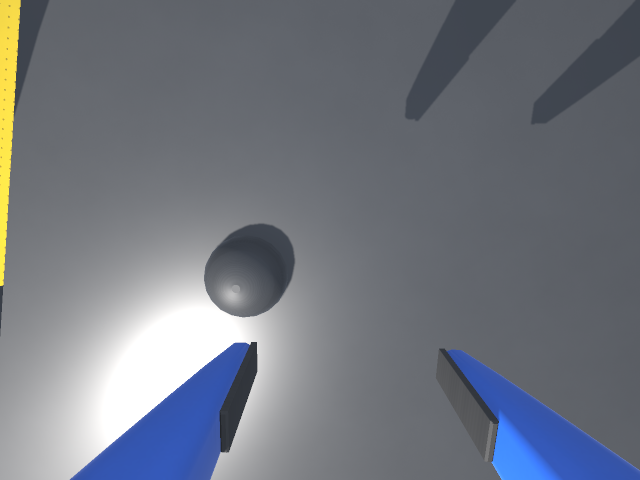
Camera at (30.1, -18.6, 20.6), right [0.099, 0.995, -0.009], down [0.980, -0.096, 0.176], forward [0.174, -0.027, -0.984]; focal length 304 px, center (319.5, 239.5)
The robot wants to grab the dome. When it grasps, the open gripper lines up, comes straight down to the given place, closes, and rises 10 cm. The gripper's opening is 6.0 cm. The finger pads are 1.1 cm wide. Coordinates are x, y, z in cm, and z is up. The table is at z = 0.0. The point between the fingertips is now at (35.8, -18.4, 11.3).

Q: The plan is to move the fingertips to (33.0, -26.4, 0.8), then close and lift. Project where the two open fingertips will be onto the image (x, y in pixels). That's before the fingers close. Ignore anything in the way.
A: (165, 240) and (255, 243)

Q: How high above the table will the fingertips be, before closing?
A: 0.8 cm

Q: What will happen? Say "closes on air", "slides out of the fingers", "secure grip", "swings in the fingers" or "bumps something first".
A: bumps something first

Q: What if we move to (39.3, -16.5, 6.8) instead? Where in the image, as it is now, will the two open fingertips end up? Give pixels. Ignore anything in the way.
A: (323, 365) and (443, 369)

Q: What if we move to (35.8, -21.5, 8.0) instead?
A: (203, 321) and (338, 325)

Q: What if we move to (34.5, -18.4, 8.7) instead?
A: (266, 292) and (412, 297)

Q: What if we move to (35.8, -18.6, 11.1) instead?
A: (251, 351) and (427, 357)

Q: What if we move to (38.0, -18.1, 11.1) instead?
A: (274, 408) and (444, 414)

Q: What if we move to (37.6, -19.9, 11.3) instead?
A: (219, 408) and (392, 414)

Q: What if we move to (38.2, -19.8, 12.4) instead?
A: (213, 449) and (405, 456)

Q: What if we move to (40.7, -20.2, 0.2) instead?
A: (273, 334) and (356, 337)
